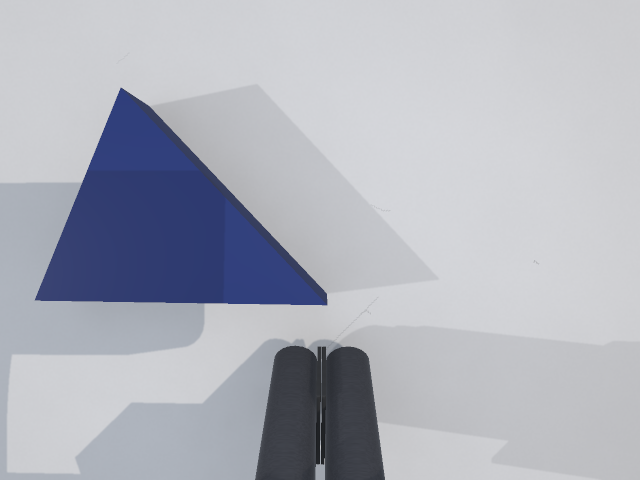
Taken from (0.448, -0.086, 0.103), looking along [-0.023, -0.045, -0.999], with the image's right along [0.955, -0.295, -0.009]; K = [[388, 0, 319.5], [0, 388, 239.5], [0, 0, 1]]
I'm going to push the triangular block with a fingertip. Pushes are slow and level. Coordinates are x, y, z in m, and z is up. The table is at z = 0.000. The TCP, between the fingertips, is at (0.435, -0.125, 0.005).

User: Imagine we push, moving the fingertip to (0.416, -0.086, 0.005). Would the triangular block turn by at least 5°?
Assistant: Yes
